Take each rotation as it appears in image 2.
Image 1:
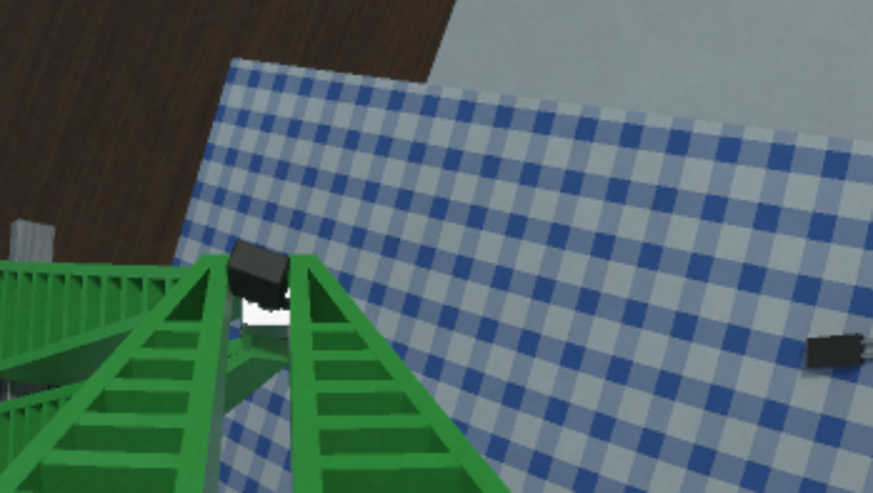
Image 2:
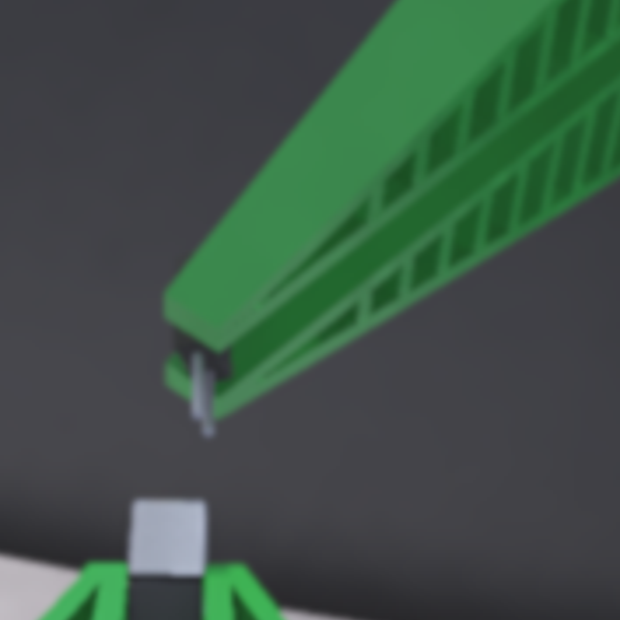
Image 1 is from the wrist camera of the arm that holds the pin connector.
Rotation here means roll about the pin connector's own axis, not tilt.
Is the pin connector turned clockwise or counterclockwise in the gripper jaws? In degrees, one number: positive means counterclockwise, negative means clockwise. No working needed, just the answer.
20
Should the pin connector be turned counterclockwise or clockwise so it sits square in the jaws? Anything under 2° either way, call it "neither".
clockwise
